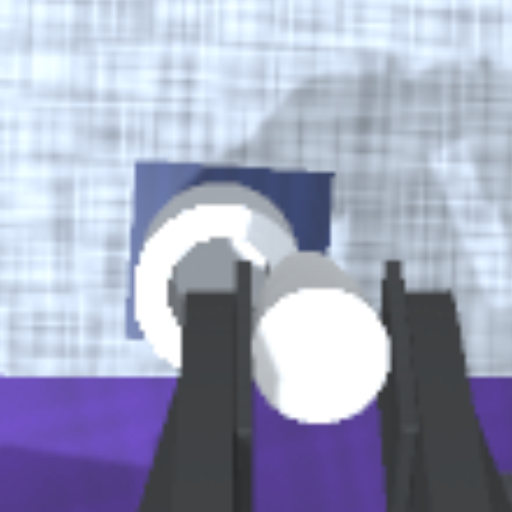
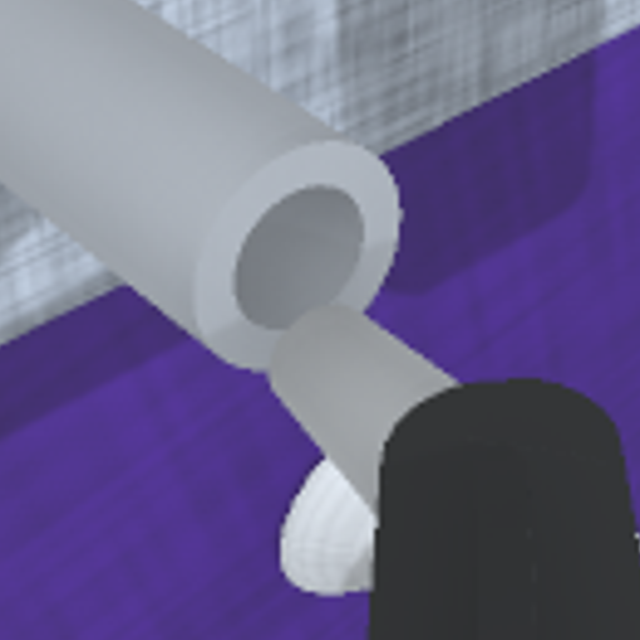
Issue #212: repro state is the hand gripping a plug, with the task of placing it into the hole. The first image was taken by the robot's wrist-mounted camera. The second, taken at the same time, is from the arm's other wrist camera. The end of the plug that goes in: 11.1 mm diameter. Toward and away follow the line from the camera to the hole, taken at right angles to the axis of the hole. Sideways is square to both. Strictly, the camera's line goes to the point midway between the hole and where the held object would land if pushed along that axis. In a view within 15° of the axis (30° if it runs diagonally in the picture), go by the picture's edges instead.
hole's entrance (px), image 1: [221, 292]
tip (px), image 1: [306, 292]
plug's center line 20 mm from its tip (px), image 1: [314, 330]
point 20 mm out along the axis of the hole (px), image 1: [221, 307]
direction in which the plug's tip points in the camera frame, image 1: [0.00, -0.14, 0.99]
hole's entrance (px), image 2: [300, 258]
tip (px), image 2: [319, 355]
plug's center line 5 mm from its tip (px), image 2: [355, 388]
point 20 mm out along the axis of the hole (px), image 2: [484, 390]
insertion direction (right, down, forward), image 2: [-0.63, -0.48, 0.61]
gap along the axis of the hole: 0.6 mm
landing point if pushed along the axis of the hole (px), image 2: [315, 351]
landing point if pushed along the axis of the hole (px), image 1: [306, 291]

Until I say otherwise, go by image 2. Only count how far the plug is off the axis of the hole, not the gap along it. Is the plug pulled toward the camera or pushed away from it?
pushed

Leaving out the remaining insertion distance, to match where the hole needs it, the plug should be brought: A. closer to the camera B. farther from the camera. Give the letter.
A

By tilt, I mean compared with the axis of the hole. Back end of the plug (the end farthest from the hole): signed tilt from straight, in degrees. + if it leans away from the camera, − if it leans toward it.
-4°

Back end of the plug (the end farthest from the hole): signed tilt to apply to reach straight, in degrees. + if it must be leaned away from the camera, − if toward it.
4°

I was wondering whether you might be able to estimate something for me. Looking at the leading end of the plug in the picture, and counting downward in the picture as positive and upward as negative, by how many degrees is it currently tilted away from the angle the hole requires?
-4°

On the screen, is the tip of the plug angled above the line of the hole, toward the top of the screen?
Yes
